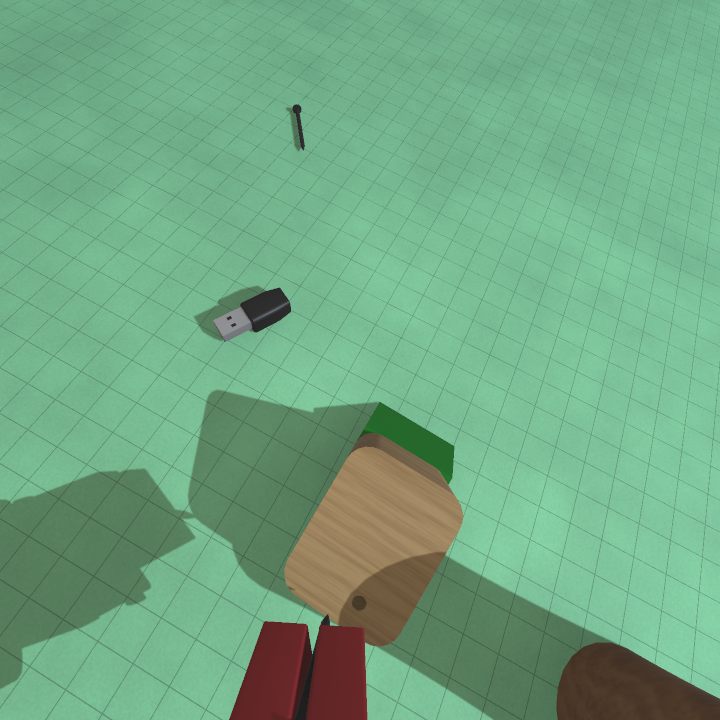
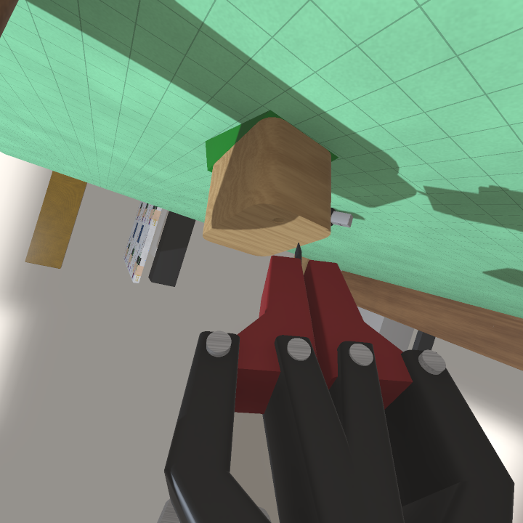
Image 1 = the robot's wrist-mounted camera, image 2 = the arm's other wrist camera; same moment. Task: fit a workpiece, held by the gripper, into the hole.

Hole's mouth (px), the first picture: (359, 603)
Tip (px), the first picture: (327, 614)
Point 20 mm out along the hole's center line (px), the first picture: (351, 659)
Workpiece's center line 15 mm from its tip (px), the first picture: (315, 664)
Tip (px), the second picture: (298, 242)
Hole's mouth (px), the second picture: (278, 220)
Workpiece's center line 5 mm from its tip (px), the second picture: (298, 257)
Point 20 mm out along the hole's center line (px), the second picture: (274, 281)
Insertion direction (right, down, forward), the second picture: [0.08, -0.95, 0.30]
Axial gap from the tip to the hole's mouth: 6 mm
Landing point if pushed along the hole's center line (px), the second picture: (299, 224)
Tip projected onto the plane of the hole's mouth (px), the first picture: (331, 599)

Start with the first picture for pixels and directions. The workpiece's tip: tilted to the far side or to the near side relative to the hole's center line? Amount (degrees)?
3.7 degrees to the near side

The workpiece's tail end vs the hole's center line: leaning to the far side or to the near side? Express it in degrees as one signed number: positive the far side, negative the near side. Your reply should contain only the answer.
3.7

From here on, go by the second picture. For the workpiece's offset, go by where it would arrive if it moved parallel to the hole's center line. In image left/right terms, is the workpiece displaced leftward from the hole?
No

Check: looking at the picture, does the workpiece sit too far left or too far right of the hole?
Too far right
